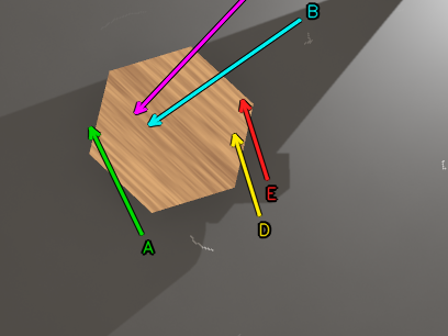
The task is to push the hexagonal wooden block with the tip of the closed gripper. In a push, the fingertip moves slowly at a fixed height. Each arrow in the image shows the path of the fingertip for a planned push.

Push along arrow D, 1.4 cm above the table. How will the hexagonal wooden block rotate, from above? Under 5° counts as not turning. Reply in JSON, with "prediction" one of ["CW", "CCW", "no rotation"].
{"prediction": "CCW"}

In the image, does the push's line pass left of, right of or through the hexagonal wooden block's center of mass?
Right of it

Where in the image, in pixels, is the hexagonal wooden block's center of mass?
(172, 131)

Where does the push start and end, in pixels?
From (259, 215) to (234, 135)
